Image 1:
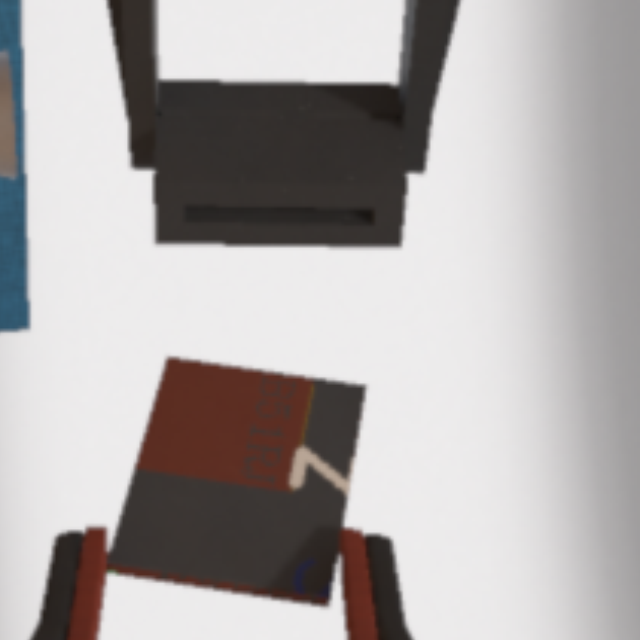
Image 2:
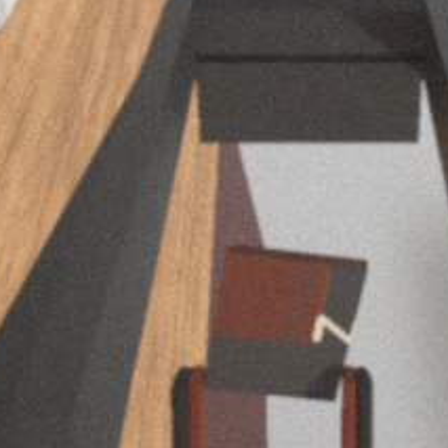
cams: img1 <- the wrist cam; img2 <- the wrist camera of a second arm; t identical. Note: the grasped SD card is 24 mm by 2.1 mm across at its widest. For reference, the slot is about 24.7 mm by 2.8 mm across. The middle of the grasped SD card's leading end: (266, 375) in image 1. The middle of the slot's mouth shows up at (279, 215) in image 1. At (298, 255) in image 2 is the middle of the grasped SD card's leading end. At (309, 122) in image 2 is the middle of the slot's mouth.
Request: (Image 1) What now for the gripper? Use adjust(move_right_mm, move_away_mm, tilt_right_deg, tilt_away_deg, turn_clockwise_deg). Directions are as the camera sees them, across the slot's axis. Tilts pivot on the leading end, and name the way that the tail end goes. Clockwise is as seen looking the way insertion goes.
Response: adjust(1.9, -1.5, 10, 1, -1)
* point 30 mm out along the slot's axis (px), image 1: (282, 380)
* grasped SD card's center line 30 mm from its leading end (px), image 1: (221, 571)
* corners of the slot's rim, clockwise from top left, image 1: (184, 205), (375, 208), (374, 225), (184, 222)
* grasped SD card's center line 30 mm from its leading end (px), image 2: (271, 383)
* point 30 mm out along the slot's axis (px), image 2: (309, 272)
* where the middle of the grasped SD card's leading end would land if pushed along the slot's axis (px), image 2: (297, 116)
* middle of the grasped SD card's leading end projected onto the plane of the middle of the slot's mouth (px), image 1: (265, 224)
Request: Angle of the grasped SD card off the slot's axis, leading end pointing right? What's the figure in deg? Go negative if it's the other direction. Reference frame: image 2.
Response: 10
